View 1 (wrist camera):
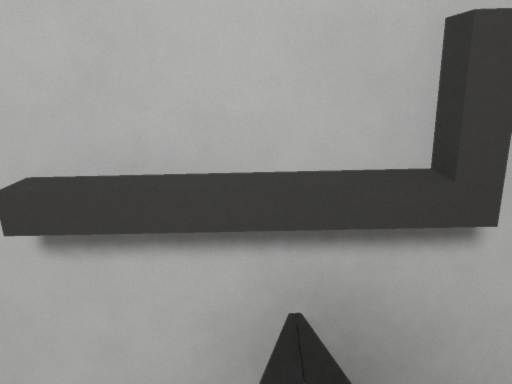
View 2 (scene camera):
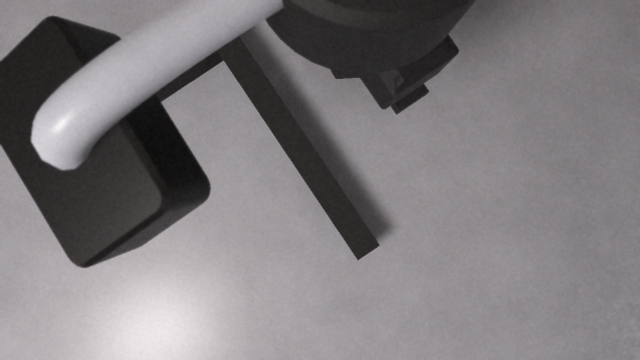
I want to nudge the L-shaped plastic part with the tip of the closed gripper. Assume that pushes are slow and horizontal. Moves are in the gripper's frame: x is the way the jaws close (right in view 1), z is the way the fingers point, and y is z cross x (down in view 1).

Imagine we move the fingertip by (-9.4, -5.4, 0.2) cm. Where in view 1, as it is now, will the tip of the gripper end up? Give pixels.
(22, 186)

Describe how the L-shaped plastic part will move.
It slides, and turns clockwise by about 10° (seen from above).
